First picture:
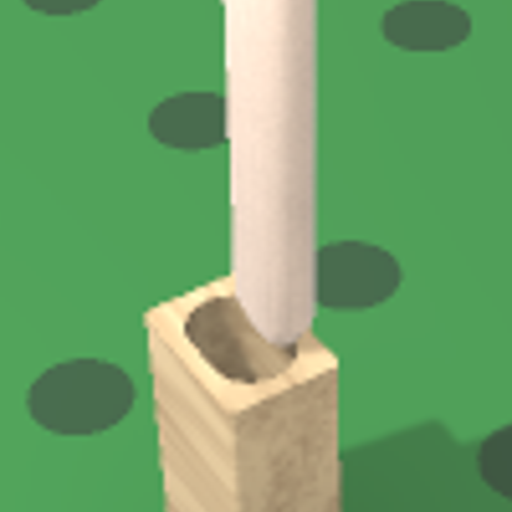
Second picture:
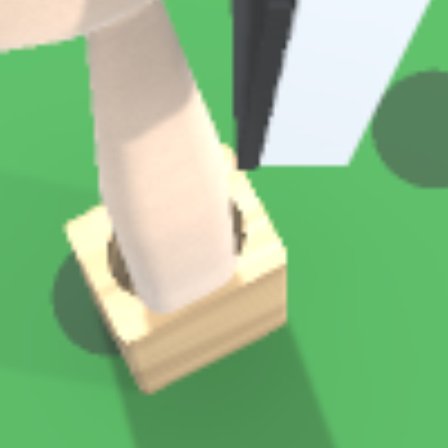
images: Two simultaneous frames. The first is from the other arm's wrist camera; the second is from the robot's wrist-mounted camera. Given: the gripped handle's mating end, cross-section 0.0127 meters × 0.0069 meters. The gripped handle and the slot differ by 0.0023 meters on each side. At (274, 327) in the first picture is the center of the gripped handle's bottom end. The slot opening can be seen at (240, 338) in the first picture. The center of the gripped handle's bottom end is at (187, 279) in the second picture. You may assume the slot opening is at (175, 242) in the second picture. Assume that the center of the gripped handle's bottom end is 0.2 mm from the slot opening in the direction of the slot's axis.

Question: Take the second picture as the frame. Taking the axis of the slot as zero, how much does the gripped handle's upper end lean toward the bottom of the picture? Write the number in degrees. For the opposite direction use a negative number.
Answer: 1

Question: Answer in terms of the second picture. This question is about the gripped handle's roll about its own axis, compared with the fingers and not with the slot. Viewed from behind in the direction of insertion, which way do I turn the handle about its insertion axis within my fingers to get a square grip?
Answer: Clockwise

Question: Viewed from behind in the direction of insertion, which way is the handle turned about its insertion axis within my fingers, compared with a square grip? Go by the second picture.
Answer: Anticlockwise

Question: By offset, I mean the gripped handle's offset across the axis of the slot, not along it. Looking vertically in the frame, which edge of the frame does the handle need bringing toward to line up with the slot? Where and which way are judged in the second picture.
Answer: The top edge

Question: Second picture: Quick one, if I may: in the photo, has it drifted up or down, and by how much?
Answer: Down, 4.5 mm

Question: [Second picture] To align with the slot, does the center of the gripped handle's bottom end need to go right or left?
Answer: Left

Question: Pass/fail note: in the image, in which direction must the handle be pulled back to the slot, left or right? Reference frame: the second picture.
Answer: Left
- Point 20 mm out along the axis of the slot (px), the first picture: (232, 219)
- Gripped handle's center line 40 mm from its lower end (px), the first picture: (269, 73)
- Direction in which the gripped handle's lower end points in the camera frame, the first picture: [0.04, 0.68, 0.73]
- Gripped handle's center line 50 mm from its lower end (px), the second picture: (166, 191)
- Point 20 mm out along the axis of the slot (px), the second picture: (168, 205)
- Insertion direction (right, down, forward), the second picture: [0.08, 0.23, 0.97]
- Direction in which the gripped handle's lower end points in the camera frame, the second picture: [0.08, 0.21, 0.97]
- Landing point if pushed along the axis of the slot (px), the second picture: (187, 279)
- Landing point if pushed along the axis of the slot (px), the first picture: (274, 328)

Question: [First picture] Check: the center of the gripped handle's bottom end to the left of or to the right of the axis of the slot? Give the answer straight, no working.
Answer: Right

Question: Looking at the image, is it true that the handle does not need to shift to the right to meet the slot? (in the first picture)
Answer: Yes
